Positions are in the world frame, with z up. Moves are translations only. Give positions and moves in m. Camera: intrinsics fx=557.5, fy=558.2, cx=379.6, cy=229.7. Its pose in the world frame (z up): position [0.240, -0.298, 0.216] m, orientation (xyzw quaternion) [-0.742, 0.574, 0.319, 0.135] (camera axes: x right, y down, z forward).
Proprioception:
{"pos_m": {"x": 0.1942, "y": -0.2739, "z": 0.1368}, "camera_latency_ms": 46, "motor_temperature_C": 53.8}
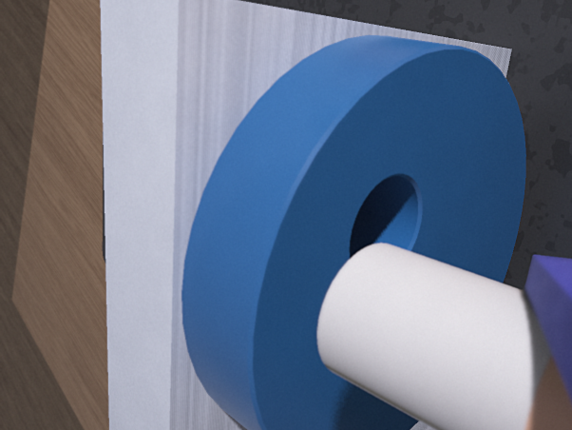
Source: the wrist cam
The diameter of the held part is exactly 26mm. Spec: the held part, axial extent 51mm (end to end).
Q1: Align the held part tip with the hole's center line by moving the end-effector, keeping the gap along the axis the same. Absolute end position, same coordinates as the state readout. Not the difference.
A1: {"x": 0.1952, "y": -0.2739, "z": 0.0985}
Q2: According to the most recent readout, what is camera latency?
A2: 46 ms
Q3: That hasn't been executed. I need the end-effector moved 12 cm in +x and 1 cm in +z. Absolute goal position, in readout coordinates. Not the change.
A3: {"x": 0.3142, "y": -0.2739, "z": 0.1468}
